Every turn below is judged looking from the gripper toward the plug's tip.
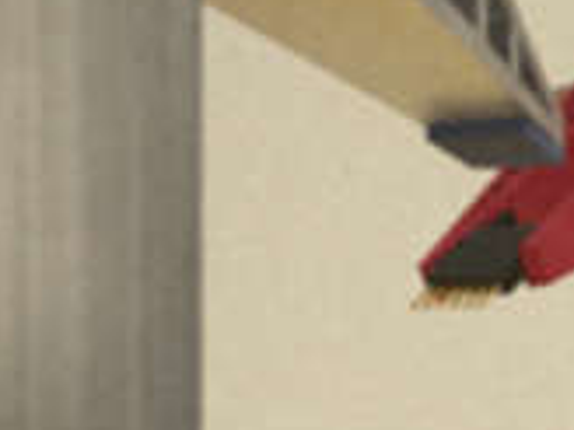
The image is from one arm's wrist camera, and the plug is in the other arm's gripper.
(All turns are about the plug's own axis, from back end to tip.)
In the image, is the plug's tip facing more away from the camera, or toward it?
toward
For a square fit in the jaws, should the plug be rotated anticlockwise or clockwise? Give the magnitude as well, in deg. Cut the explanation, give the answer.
clockwise, 9.0 degrees
